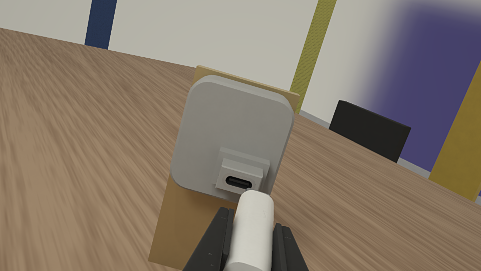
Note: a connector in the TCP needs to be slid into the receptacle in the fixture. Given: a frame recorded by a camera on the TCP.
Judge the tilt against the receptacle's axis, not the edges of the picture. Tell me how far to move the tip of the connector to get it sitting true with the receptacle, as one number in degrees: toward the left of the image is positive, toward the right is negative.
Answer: 4°
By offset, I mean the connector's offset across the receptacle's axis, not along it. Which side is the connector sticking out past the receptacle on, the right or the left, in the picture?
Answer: right
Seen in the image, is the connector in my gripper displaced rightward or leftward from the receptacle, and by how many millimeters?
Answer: Rightward, 6.3 mm
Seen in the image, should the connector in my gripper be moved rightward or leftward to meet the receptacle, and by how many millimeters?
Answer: Leftward, 6.3 mm
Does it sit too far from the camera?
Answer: Yes.
